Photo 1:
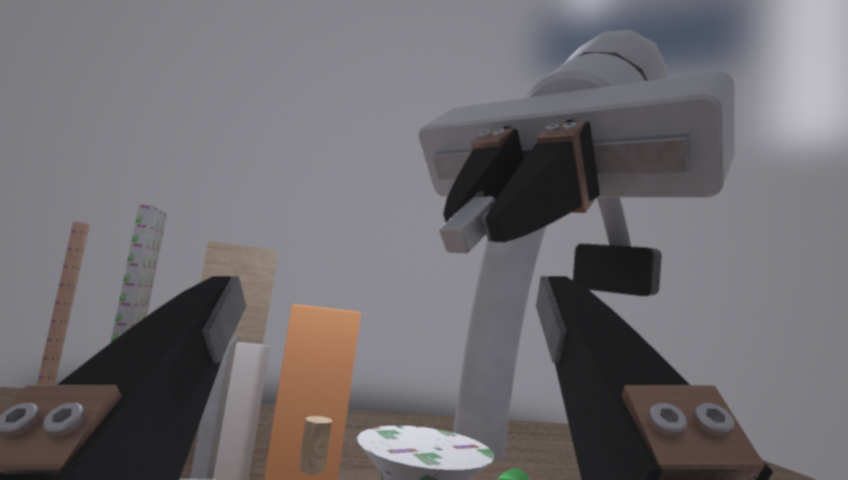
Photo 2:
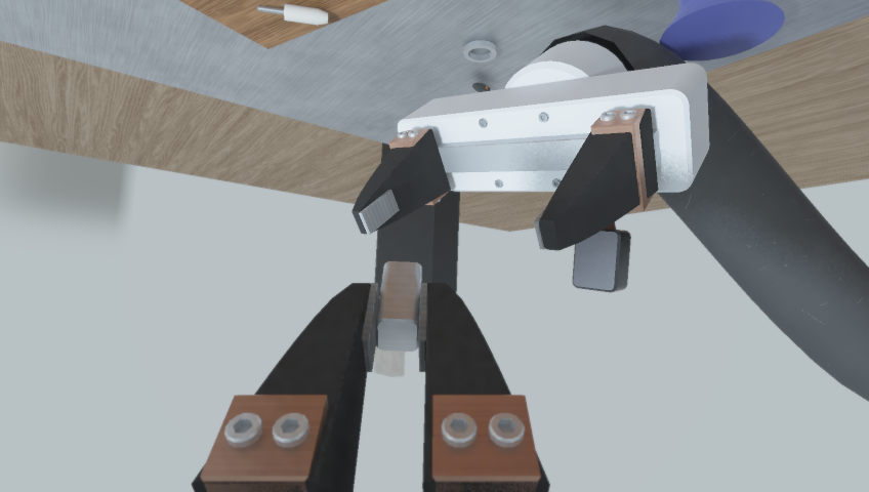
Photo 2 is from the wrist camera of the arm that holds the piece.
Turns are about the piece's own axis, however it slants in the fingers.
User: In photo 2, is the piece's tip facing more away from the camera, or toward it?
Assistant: away
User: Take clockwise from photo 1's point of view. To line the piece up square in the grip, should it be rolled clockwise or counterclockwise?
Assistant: clockwise
